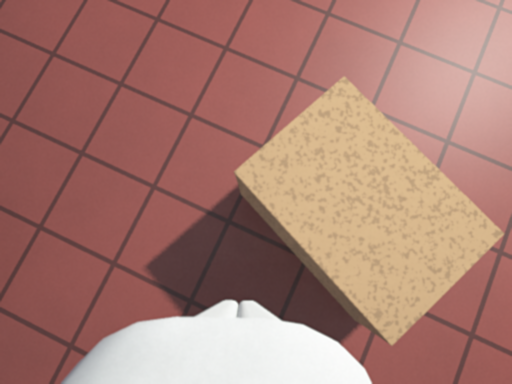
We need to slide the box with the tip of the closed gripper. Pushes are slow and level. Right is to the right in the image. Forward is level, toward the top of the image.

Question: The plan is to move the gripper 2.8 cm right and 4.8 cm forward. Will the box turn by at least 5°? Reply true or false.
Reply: true

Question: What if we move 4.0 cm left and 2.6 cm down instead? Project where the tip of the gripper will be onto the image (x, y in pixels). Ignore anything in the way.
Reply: (146, 306)

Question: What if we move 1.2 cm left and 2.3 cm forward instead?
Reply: (205, 250)
